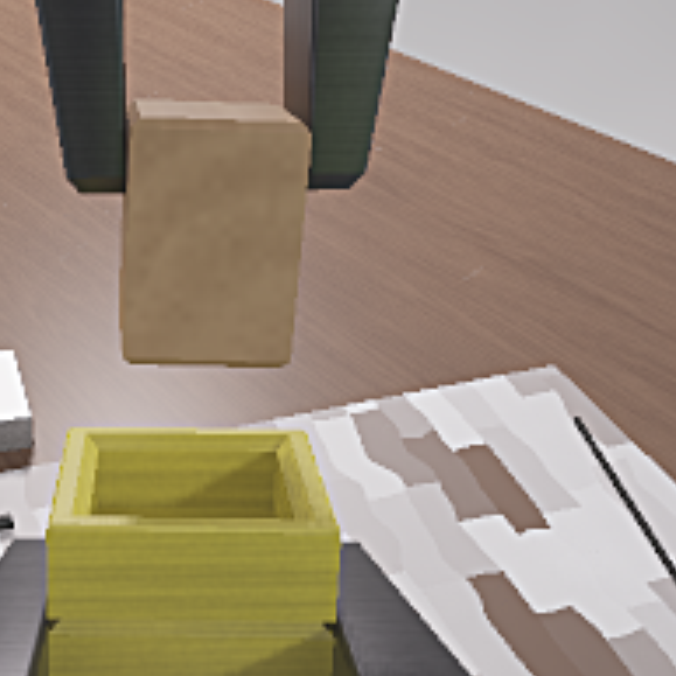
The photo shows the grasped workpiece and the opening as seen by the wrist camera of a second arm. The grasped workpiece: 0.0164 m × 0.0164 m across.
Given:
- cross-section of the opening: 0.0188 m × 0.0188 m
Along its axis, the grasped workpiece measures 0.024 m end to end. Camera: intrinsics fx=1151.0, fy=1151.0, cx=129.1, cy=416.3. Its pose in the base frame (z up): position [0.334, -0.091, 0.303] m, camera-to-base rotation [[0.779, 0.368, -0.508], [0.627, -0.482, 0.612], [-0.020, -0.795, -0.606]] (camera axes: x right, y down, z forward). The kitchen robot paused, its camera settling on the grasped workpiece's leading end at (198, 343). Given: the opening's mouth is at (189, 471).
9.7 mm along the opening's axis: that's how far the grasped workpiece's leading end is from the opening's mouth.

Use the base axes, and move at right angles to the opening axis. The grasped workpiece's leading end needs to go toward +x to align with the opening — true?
Yes
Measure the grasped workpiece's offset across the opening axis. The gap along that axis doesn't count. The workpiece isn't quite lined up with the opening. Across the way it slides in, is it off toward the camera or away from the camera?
away
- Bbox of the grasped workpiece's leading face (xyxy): [126, 321, 279, 368]
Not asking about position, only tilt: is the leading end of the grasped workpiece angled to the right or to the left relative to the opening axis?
Left
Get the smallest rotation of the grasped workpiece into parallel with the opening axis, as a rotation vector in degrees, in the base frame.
[0, -3, 1]
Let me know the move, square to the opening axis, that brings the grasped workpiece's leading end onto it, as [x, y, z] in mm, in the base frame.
[5.9, -9.3, 3.6]
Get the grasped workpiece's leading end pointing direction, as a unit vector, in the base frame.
[0.13, -0.25, -0.96]
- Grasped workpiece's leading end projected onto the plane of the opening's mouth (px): (196, 430)
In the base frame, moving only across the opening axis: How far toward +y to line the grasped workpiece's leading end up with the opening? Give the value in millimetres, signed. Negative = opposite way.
-9.3
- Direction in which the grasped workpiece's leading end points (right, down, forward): [-0.04, 0.93, 0.36]
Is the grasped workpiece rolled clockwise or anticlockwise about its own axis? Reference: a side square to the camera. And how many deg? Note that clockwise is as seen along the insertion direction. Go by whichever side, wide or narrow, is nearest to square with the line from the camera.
Anticlockwise, 6°
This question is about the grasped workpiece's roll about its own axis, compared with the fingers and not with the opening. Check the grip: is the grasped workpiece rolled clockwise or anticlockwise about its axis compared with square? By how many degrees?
0°
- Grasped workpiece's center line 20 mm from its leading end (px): (211, 148)
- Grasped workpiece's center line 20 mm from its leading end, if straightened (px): (203, 147)
